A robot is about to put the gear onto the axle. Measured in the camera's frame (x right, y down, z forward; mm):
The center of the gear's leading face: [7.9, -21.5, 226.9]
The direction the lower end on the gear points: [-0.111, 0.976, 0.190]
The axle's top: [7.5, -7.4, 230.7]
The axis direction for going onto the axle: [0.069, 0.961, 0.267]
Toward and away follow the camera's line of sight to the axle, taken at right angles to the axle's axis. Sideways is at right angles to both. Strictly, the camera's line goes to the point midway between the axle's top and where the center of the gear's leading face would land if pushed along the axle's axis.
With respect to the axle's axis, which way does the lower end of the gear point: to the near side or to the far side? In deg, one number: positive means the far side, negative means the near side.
-5

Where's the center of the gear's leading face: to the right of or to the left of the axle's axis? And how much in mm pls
Right, 1 mm

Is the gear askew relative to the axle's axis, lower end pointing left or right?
Left
